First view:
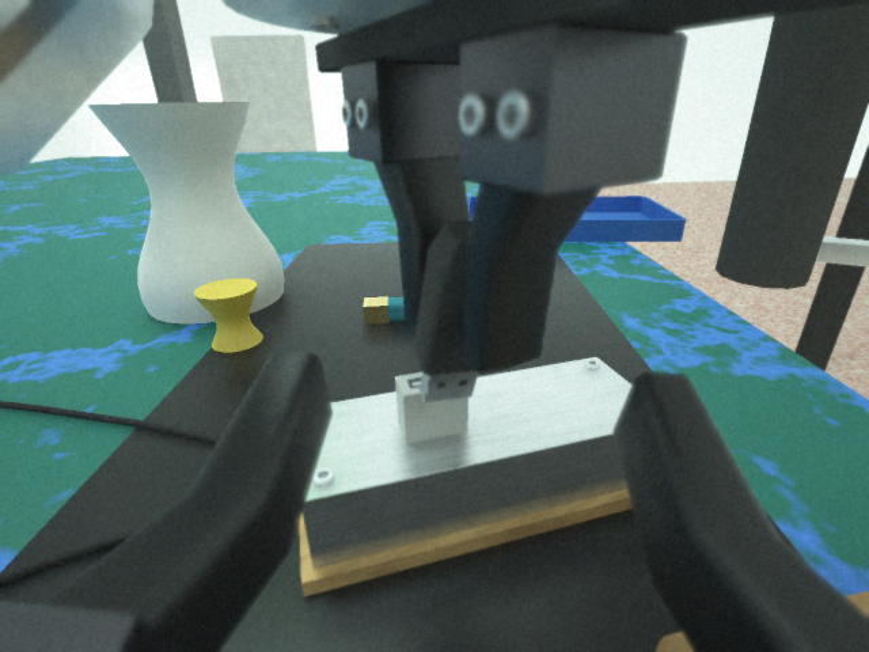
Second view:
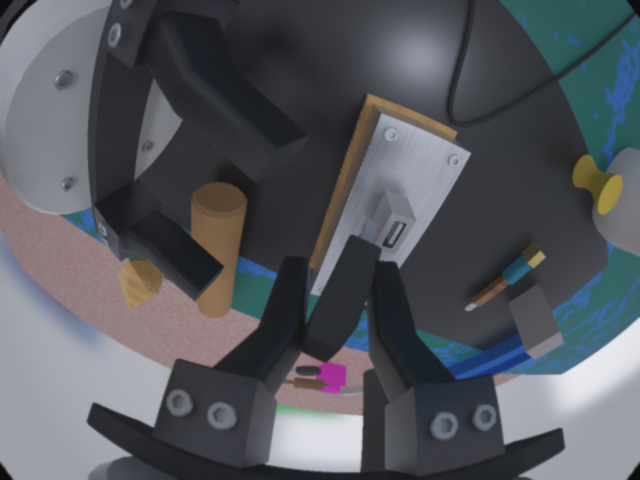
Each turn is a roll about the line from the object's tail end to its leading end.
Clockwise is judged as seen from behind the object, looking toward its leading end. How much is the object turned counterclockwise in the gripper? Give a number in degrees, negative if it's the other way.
-14
